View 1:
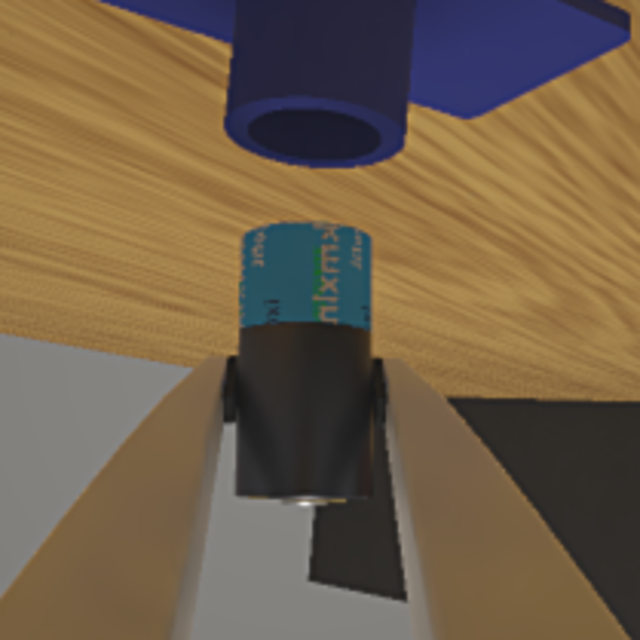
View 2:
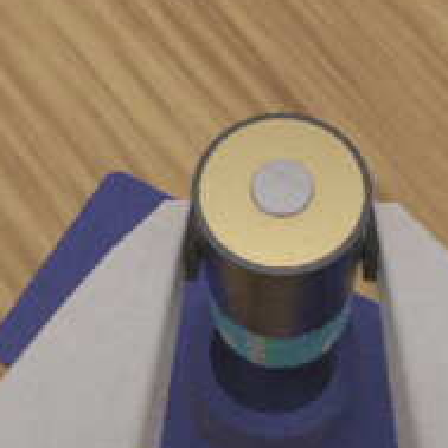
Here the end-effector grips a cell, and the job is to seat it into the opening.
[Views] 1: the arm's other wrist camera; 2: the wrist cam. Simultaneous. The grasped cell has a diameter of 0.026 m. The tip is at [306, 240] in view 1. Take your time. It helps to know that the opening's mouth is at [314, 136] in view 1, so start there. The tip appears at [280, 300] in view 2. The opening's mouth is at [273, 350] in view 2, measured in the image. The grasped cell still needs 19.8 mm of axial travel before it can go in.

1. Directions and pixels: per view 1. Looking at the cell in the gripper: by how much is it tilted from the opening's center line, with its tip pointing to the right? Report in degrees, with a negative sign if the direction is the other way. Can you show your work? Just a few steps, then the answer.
Tip at [306, 240]
50 mm back along its center line: [303, 497]
If it were straight, that would be at [283, 496]
The difference has a component of 19.7 px to the right
At about 5.31 px/mm, that's 19.7 / 5.31 = 3.7 mm
Its tail end leans asin(3.7 / 50) = 4° that way, so its tip points to the left
Final answer: -4

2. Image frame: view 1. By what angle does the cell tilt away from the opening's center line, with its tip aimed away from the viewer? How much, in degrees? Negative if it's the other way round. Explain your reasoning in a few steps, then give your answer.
If it were straight, the cell would be seen about 75° from end-on
It's seen about 74° from end-on
Its tail end leans 75 - 74 = 1° toward the viewer, so its tip points away from the viewer
Final answer: 1

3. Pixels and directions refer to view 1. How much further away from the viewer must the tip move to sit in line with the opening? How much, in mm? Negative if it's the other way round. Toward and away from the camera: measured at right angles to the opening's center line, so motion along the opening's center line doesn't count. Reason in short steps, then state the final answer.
View 1: tip at [306, 240], opening at [314, 136]
View 2: tip at [280, 300], opening at [273, 350]
Let g be the gap along the axis, d the offset away from view 1's camera, and s the offset to the right in view 1
s ≈ 0.2 mm
In view 1 it looks 19.8 mm out along the axis: 0.93 g + 0.37 d = 19.8
In view 2 it looks 9.4 mm out along the axis: 0.3 g + 0.94 d - 0.19 s = 9.4
Solving: g = 19.8 mm, d = 3.7 mm
Final answer: -3.7
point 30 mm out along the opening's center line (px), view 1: [301, 286]
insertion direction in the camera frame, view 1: [0.08, -0.99, 0.14]
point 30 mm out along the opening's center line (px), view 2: [285, 301]
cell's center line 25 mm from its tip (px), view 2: [281, 253]
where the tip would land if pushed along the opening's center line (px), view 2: [273, 332]
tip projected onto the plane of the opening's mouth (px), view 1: [315, 144]
